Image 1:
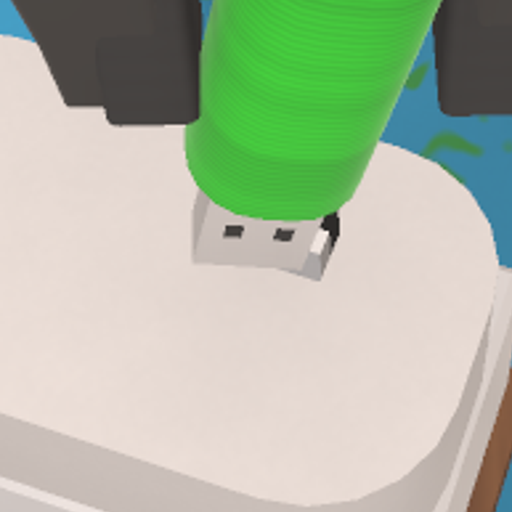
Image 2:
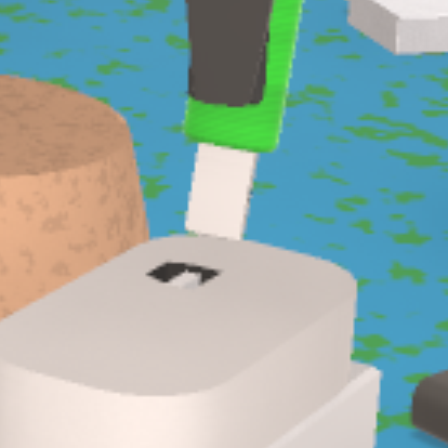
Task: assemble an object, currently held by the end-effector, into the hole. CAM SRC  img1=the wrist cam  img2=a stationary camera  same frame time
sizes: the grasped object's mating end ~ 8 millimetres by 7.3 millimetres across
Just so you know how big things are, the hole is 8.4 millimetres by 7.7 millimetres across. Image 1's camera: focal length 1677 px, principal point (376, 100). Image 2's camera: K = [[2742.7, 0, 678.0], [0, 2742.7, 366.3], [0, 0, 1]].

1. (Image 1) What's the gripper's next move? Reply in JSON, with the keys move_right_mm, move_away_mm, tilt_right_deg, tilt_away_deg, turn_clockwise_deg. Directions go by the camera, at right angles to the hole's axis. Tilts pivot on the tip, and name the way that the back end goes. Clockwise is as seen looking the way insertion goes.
{"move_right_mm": 3.0, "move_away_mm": 3.9, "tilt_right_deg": -11, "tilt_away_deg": 5, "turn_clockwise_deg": 21}
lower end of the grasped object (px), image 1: (246, 223)
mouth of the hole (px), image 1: (286, 226)
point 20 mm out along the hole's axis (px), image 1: (276, 75)
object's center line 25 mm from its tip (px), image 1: (309, 39)
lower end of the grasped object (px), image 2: (214, 232)
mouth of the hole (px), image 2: (182, 274)
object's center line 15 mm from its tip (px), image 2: (233, 120)
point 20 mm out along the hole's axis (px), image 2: (191, 130)
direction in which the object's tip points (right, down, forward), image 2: [-0.19, 0.97, 0.17]
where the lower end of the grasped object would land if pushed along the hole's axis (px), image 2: (210, 284)
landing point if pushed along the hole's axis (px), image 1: (251, 272)

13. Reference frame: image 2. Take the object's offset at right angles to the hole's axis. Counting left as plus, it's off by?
-3.8 mm

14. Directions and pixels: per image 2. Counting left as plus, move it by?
3.8 mm
